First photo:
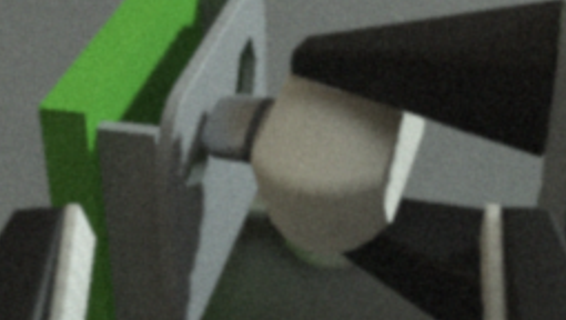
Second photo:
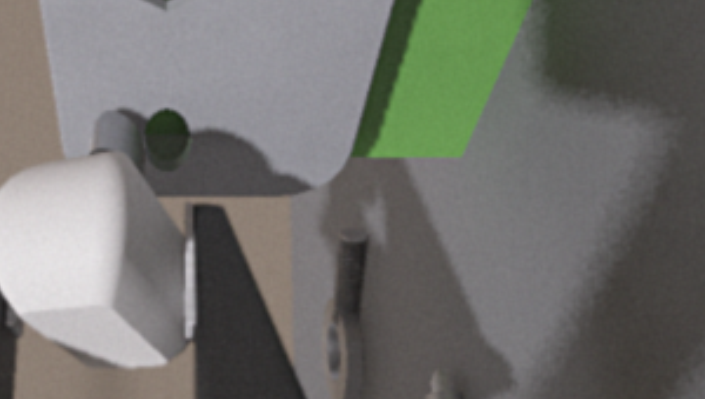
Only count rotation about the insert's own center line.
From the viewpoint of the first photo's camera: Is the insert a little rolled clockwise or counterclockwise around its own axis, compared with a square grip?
counterclockwise

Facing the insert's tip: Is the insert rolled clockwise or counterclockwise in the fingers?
clockwise

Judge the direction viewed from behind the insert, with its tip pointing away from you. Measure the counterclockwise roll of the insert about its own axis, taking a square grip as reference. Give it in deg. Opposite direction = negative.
20

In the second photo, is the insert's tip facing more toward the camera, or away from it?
away

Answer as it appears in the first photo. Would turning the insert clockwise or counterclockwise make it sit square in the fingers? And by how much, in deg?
clockwise, 20°
